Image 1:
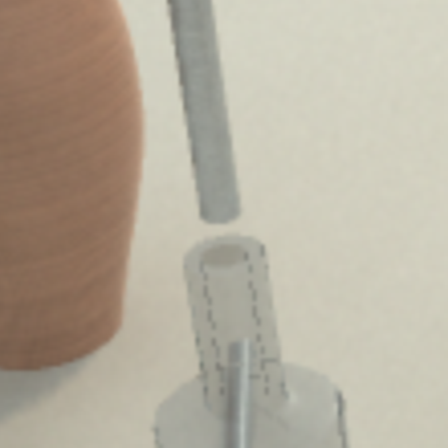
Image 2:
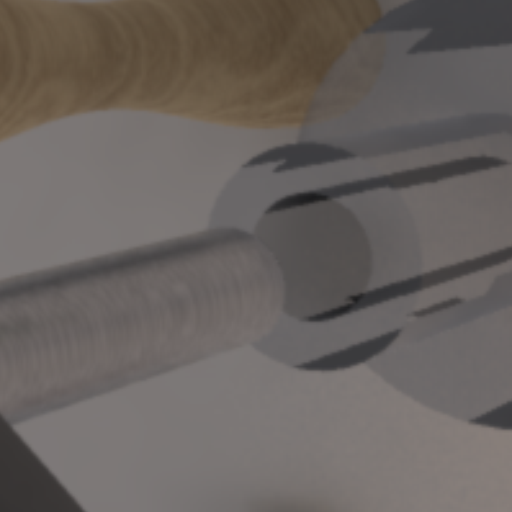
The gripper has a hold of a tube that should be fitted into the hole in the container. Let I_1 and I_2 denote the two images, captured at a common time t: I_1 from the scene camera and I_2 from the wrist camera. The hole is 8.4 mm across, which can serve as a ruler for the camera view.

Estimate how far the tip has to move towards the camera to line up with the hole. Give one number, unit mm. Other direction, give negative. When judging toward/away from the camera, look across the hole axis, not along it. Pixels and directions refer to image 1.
-1.2

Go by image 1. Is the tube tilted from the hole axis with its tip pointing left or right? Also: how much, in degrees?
0 degrees

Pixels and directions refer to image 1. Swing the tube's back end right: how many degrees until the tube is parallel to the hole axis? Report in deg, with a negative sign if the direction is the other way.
0
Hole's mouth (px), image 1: [224, 255]
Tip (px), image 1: [221, 213]
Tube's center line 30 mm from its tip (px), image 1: [198, 58]
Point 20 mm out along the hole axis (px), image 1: [208, 156]
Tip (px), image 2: [228, 286]
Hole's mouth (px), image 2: [309, 257]
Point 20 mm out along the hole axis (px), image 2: [153, 299]
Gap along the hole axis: 9.1 mm
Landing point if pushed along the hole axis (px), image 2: [294, 268]
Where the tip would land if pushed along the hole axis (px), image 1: [228, 258]
